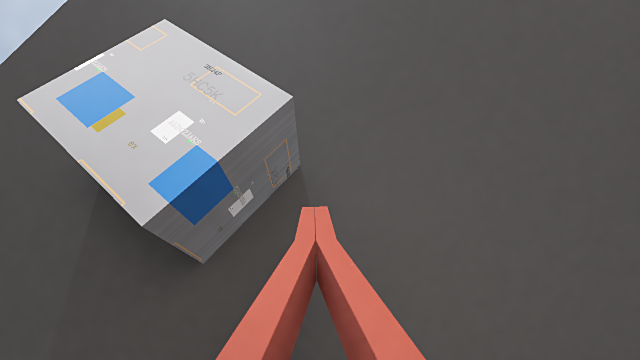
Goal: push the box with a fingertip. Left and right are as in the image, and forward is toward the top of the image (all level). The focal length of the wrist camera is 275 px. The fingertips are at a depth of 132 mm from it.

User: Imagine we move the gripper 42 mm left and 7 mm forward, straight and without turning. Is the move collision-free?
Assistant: Yes

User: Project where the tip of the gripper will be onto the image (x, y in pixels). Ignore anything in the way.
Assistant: (230, 211)
